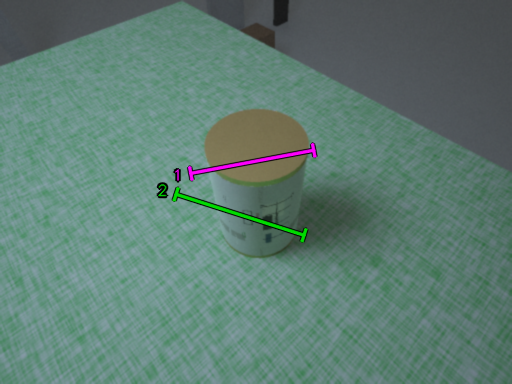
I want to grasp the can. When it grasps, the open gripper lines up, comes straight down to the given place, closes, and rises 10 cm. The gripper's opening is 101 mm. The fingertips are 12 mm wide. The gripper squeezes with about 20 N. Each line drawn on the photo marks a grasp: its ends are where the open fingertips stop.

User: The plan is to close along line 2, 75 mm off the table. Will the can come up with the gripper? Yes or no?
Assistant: No
